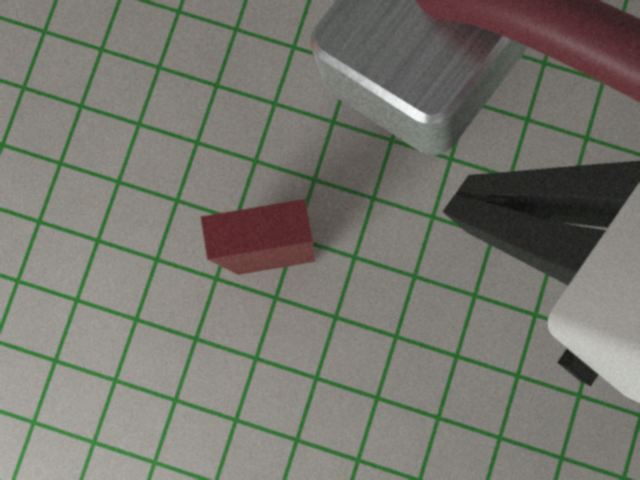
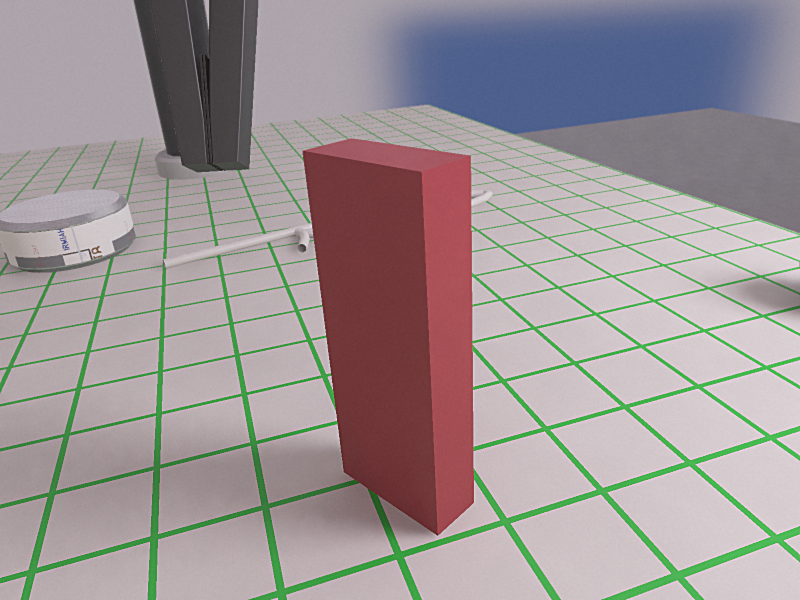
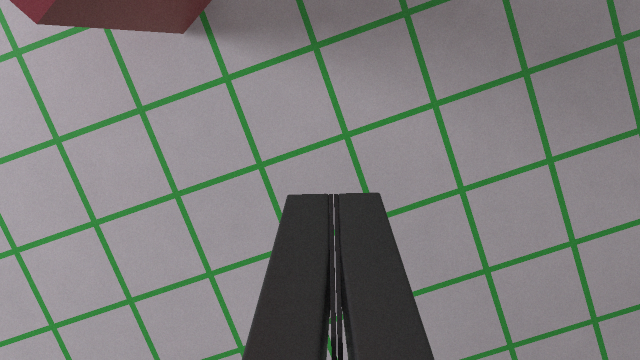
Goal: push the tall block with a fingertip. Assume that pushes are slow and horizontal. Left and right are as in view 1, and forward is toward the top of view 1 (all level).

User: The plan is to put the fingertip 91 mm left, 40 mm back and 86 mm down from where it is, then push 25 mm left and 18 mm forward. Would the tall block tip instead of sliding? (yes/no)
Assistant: no
